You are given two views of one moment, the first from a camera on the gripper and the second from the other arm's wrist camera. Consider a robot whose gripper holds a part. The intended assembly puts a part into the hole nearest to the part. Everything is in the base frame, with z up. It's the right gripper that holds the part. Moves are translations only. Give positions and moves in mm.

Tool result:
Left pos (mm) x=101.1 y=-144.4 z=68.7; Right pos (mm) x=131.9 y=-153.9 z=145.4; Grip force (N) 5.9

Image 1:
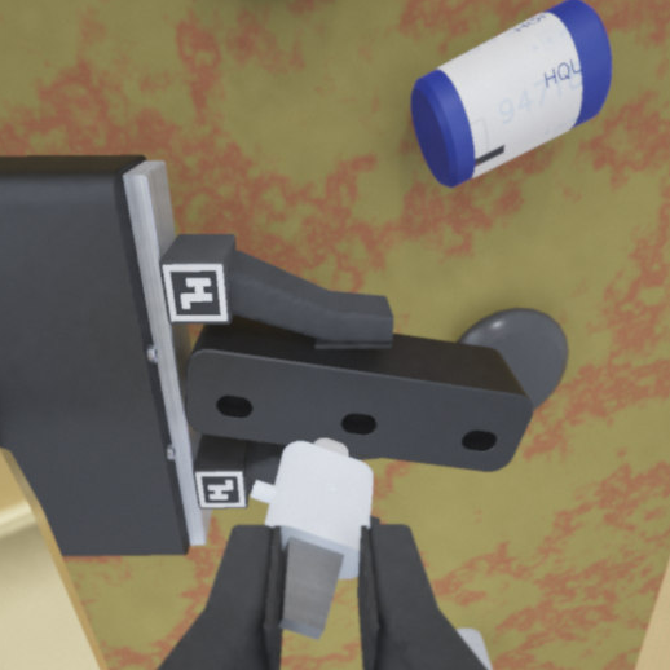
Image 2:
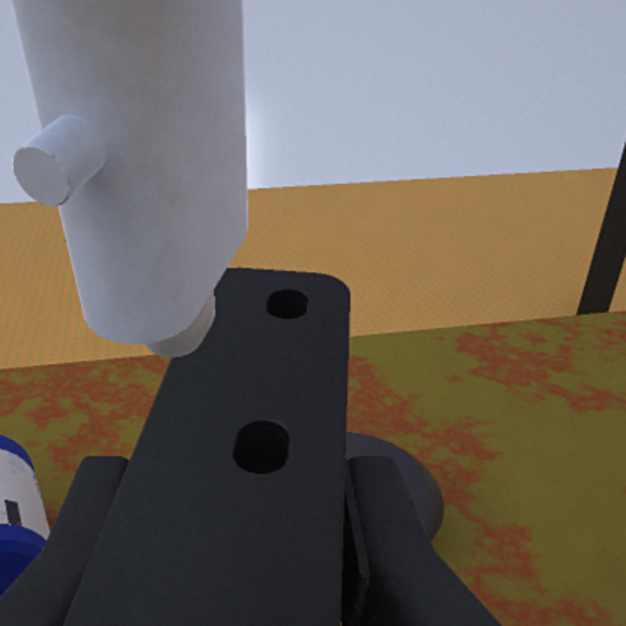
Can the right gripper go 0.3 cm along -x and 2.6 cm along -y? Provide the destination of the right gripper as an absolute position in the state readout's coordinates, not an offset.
x=128.9 y=-179.9 z=145.4
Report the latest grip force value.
5.9 N
